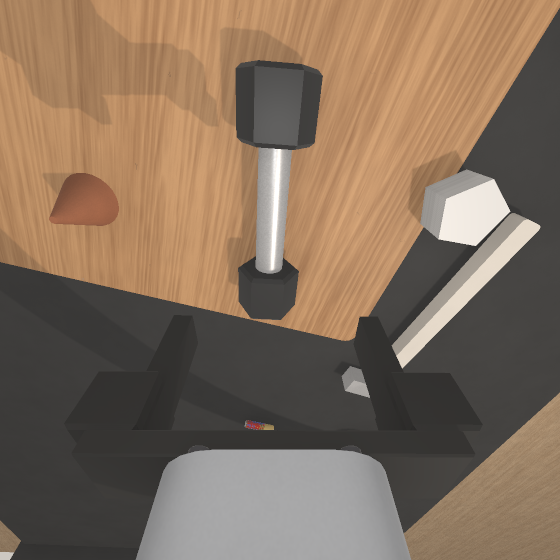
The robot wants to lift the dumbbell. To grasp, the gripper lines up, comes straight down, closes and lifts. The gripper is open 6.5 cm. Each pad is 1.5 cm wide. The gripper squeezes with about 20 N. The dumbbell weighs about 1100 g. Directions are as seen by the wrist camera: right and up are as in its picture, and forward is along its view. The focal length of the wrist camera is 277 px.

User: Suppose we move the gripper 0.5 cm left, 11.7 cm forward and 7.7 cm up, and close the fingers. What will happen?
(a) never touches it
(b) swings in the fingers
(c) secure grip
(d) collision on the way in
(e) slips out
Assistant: c

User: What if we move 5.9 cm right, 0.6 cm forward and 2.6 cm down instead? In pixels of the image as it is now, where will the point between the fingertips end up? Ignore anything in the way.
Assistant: [415, 387]
